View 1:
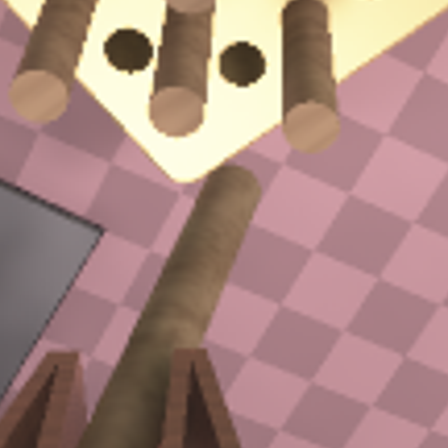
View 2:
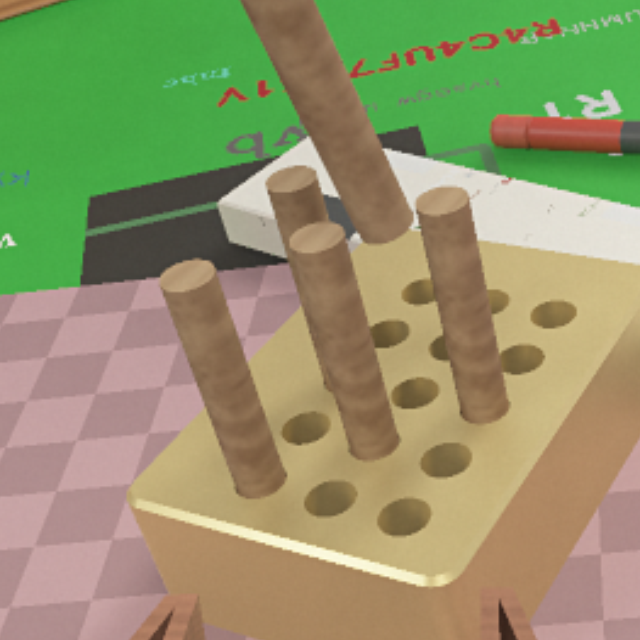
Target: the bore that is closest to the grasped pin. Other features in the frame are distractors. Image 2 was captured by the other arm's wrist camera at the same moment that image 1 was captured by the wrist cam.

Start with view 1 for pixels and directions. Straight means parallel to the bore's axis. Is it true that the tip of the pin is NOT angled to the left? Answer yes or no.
yes
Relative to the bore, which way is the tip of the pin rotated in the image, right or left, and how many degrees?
Right, 11 degrees
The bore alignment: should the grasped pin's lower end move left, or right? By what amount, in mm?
0.4 mm right
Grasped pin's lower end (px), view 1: (233, 189)
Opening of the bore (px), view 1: (241, 64)
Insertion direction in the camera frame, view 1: [-0.04, -0.49, 0.87]
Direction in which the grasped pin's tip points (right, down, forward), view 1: [0.15, -0.48, 0.87]
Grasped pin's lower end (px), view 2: (386, 225)
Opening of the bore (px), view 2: (446, 460)
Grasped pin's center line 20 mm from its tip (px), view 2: (320, 88)
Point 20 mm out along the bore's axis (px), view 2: (419, 347)
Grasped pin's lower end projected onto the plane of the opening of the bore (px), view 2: (442, 459)
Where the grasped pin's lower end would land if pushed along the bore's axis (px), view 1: (239, 61)
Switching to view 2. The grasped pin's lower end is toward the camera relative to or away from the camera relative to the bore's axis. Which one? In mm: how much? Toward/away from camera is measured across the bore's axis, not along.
0.3 mm away
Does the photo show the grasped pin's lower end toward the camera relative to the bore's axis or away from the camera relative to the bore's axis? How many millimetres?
0.3 mm away
